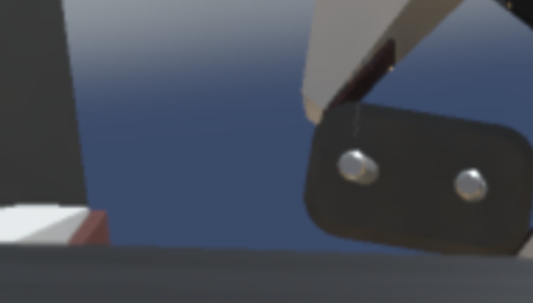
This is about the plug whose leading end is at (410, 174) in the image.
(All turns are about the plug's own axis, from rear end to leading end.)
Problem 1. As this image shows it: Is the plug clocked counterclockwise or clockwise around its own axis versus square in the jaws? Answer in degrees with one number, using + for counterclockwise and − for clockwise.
29
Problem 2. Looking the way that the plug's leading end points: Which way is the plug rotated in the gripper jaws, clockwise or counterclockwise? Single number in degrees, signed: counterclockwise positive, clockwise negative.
-29
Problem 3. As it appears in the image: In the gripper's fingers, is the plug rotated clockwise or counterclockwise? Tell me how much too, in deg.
Counterclockwise, 29 deg
